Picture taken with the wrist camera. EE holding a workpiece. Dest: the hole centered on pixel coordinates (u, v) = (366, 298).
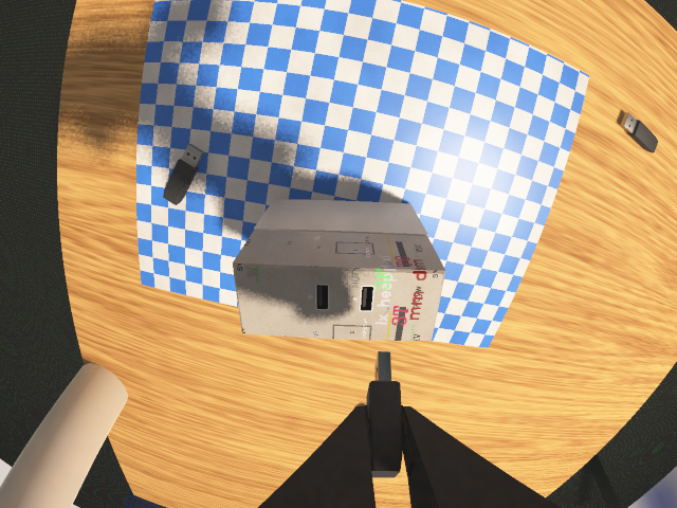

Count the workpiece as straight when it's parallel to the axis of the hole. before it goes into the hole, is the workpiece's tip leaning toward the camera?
yes
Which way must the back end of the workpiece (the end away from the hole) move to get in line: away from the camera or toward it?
Toward it
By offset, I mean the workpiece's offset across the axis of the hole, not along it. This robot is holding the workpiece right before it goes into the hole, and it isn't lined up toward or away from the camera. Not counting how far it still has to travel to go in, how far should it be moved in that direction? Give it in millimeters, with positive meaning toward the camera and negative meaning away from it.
+7 mm
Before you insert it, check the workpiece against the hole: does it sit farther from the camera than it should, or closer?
Farther
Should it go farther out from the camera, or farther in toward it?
Farther in toward the camera, 7 mm.
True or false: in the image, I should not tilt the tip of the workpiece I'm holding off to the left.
False
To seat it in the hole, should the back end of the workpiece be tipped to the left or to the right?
right
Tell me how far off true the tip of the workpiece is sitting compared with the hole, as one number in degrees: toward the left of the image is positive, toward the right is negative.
-4°
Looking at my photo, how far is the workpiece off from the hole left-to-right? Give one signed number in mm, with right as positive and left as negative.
+4 mm
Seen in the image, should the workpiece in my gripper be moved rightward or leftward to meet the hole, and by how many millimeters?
Leftward, 4 mm
